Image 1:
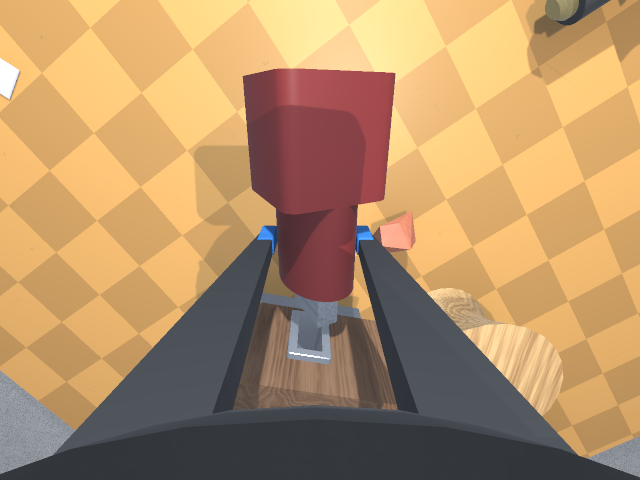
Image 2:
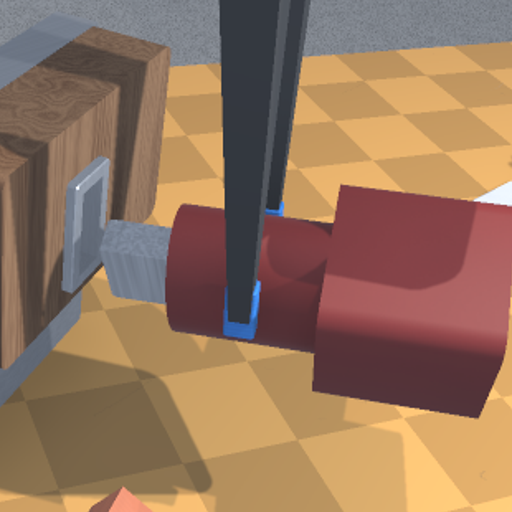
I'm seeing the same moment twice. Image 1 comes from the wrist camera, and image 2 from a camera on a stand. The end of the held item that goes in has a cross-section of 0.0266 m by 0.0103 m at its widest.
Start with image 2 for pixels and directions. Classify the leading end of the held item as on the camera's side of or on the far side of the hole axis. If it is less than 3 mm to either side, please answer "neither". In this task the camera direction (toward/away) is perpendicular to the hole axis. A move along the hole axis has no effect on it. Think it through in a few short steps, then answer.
Image 2: tip at [110, 258], hole at [90, 226]
Image 1: tip at [314, 310], hole at [310, 331]
Let g be the gap along the axis, d the offset away from image 2's camera, and s the offset downward in image 2
s ≈ 6.8 mm
In image 2 it looks 8.1 mm out along the axis: 0.93 g + 0.36 d = 8.1
In image 1 it looks 0.2 mm across the axis (right is positive): -0.87 d + 0.5 s = 0.2
Solving: g = 7.3 mm, d = 3.7 mm
Answer: far side

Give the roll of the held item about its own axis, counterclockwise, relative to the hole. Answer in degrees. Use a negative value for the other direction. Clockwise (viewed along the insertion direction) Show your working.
Across its tip, its midline runs from [105, 273] to [114, 244]
Matched to the hole, that would run from [105, 267] to [114, 249]
So it's rolled about 27° counterclockwise
Answer: 27

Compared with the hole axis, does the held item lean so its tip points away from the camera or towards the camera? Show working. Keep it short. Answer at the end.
If it were straight, the held item would be seen about 70° from end-on
It's seen about 76° from end-on
Its rear end leans 76 - 70 = 6° away from the camera, so its tip points towards the camera
Answer: towards

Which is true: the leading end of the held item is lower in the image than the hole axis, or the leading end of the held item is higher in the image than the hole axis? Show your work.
Tip at [110, 258], hole at [90, 226]
Gap along the axis ≈ 7.3 mm
Pushed straight in, it lands at [87, 250]
Its miss has a component of 23.7 px down in the image
Scale that way ≈ 3.5 px/mm
Offset = 23.7 / 3.5 = 6.8 mm
Answer: lower

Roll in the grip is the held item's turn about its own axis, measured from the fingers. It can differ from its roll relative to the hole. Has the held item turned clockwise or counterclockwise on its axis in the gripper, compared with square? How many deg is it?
counterclockwise, 27°

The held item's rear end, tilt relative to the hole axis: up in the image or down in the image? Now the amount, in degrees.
up, 10°
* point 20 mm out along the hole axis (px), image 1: [317, 296]
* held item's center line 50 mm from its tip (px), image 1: [314, 218]
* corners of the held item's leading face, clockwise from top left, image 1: [296, 300], [312, 296], [335, 322], [317, 328]
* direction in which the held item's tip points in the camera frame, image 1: [0.00, 0.91, 0.41]
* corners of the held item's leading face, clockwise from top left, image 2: [108, 220], [120, 266], [112, 294], [99, 250]
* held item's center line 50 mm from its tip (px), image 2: [284, 284]
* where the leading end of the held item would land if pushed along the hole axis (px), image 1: [312, 323]

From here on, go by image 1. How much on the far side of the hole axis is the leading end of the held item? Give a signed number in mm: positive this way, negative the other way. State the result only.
7.7

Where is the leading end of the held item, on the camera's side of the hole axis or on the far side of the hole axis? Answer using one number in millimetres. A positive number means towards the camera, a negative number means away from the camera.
-7.7
